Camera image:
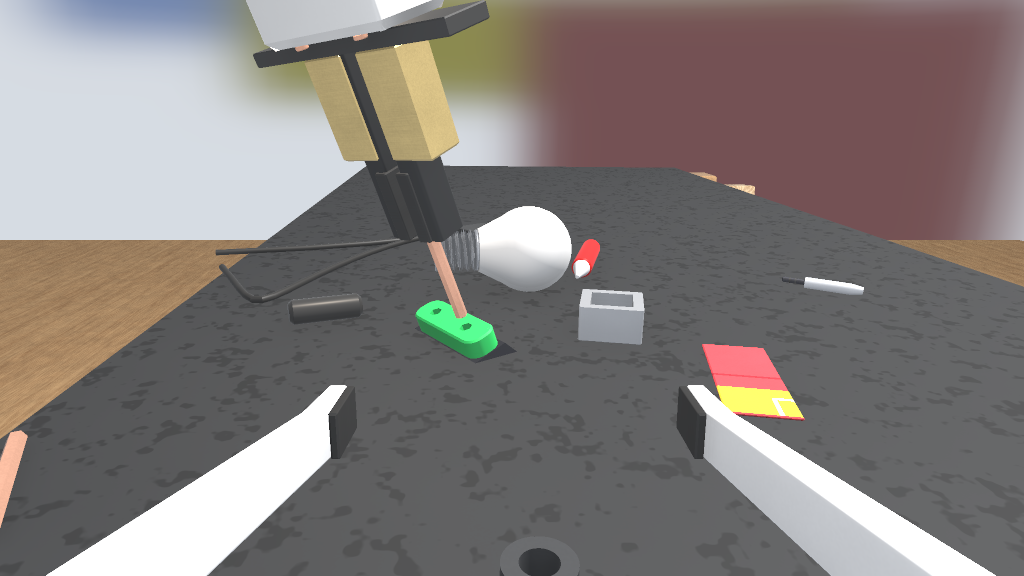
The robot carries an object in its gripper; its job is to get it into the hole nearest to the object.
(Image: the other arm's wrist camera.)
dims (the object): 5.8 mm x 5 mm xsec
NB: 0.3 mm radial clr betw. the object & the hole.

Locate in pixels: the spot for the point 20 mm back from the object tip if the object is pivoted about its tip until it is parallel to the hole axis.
(448, 279)

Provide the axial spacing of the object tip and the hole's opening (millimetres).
6.2

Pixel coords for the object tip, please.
(461, 315)

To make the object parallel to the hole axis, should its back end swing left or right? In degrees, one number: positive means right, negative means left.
1

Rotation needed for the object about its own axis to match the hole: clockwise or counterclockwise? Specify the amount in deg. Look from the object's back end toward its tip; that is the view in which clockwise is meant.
Can't tell exactly from this view: probably between 44 degrees clockwise and 6 degrees clockwise. A closer look or another angle would help.

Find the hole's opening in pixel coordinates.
(465, 326)

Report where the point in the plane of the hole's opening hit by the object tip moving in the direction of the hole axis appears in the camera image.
(465, 326)

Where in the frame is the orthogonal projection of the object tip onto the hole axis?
(461, 316)
